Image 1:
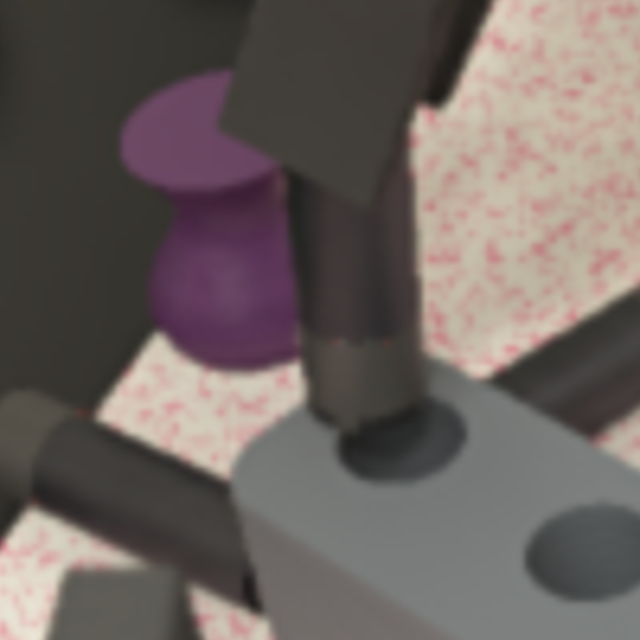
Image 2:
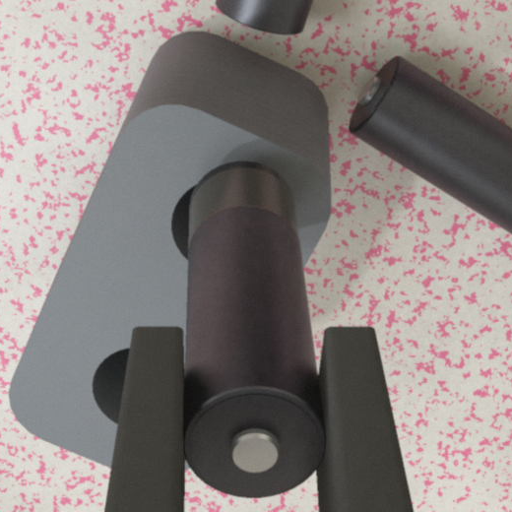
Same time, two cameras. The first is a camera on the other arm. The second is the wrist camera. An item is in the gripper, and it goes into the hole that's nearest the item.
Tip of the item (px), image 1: [366, 396]
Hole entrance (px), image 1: [401, 439]
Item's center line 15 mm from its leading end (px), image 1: [358, 291]
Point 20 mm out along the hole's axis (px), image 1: [374, 305]
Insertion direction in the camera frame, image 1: [0.06, 0.76, 0.65]
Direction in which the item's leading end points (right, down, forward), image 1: [-0.03, 0.80, 0.60]
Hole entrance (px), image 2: [224, 227]
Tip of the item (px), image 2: [242, 206]
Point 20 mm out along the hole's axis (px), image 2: [214, 295]
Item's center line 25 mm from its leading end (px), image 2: [247, 307]
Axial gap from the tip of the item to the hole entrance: 3 mm
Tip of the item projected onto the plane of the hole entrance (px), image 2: [243, 196]
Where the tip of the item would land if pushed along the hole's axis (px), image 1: [371, 418]
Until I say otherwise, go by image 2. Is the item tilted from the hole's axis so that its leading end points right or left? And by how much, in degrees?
5° left
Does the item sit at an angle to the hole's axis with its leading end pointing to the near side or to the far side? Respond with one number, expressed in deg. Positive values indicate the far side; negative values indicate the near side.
-3
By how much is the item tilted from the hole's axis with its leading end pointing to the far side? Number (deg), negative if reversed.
-3
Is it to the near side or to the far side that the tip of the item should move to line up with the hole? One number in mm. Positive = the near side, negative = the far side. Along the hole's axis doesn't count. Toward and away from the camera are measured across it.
-5
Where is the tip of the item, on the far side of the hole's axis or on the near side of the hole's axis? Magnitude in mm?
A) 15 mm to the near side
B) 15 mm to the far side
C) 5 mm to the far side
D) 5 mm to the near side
D
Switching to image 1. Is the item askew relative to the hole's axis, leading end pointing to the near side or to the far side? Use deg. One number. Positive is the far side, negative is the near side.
-2
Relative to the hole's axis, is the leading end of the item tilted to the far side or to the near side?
Near side
